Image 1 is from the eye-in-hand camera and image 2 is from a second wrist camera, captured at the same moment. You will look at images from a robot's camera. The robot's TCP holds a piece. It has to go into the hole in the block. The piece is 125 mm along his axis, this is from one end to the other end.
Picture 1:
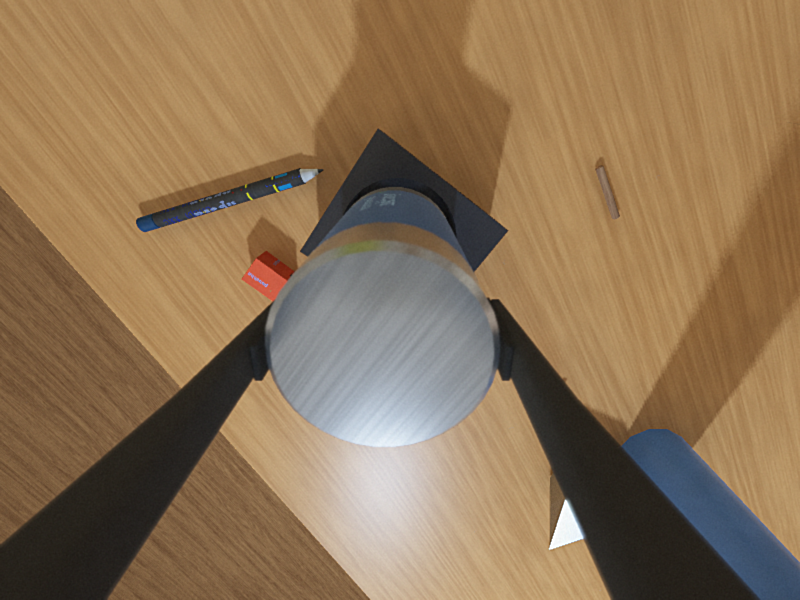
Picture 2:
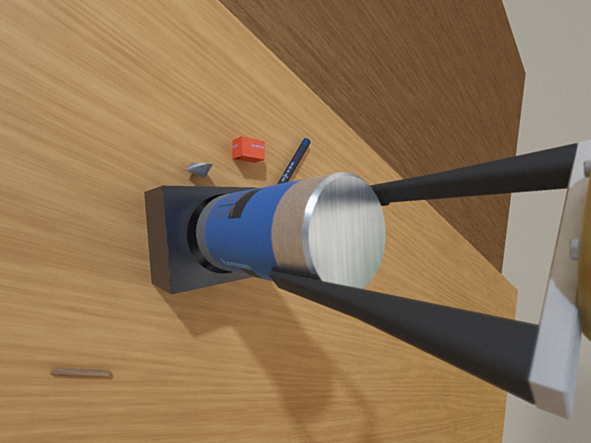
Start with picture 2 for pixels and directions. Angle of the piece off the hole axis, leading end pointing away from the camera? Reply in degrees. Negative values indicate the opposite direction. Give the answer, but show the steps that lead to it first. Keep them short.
Leading end at (232, 232)
50 mm back along its center line: (267, 232)
If it were straight, that would be at (267, 233)
The difference has a component of 0.5 px toward the camera
At about 1.2 px/mm, that's 0.5 / 1.2 = 0.4 mm
Its back end leans asin(0.4 / 50) = 0° that way
=> 0

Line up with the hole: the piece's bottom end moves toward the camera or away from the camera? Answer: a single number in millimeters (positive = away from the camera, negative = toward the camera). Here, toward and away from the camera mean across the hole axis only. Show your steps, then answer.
Picture 2: leading end at (232, 232), hole at (227, 233)
Picture 1: leading end at (395, 244), hole at (397, 239)
Let g be the gap along the axis, d the offset away from picture 2's camera, and s the offset downward in picture 2
s ≈ -1.5 mm
In picture 2 it looks 4.4 mm out along the axis: 0.45 g + 0.89 d + 0.01 s = 4.4
In picture 1 it looks 3.1 mm out along the axis: 0.21 g - 0.58 d - 0.79 s = 3.1
Solving: g = 9.5 mm, d = 0.1 mm
=> -0.1

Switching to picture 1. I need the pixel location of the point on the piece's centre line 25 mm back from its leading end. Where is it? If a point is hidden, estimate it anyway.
(394, 256)

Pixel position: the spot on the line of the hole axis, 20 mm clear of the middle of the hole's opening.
(397, 247)

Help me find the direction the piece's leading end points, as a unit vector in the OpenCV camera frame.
[0.00, -0.39, 0.92]

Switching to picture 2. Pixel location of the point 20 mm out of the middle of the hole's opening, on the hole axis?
(238, 234)

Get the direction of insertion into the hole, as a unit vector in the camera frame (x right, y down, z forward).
[-0.66, -0.01, 0.75]

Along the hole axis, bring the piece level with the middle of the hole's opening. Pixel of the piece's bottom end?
(227, 231)

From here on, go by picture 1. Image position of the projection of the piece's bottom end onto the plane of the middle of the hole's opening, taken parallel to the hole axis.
(395, 241)
